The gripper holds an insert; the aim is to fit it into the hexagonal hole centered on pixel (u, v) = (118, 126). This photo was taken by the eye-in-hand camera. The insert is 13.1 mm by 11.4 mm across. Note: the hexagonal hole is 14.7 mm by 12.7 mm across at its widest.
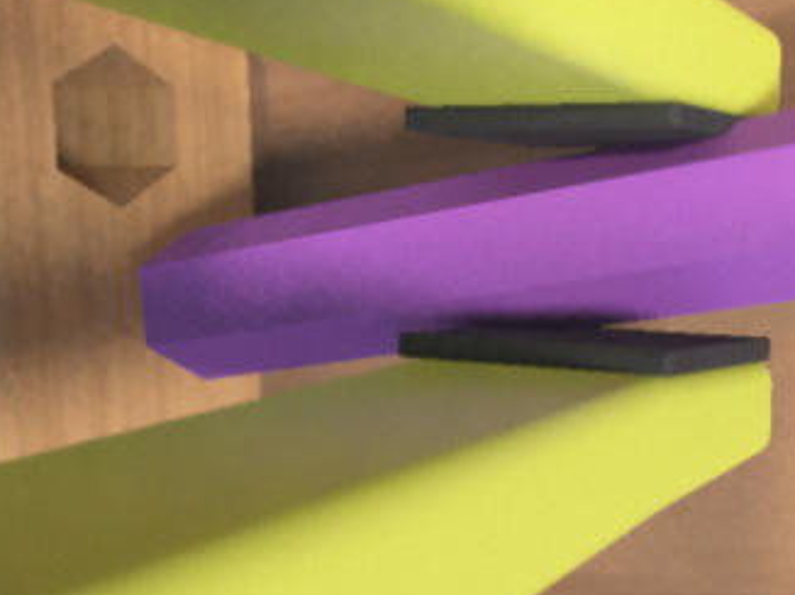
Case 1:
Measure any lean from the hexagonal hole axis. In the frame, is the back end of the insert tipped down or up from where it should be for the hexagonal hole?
up

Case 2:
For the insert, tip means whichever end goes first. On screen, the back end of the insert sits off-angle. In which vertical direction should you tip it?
Down

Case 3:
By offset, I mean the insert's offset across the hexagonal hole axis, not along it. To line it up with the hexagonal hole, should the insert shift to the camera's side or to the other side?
the camera's side

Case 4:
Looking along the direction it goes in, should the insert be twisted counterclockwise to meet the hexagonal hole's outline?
Yes.

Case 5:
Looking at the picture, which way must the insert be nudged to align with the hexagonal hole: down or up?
Up

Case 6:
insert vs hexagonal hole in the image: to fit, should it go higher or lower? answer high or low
high
